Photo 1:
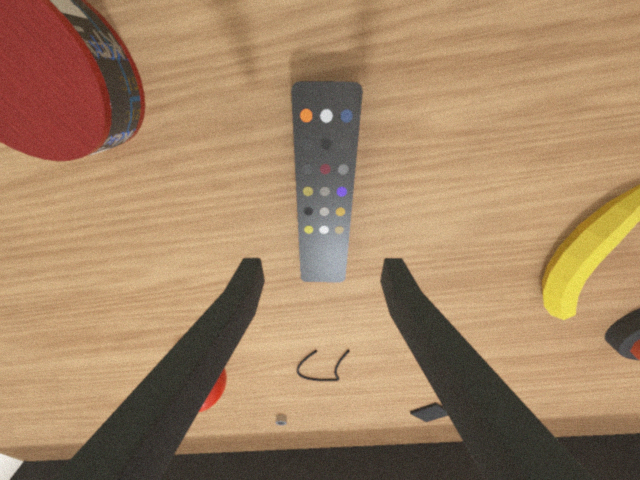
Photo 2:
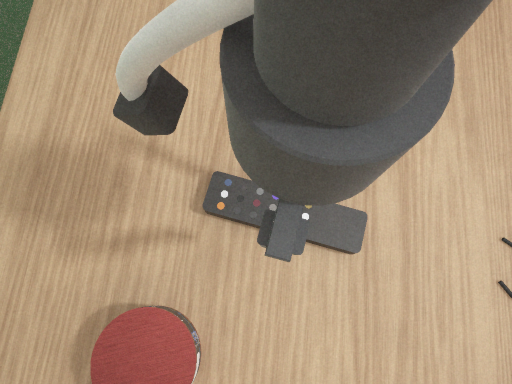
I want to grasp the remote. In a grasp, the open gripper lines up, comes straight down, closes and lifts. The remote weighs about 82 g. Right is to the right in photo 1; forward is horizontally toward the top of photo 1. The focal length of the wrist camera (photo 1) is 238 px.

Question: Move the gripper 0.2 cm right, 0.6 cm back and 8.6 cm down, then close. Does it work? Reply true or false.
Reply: true
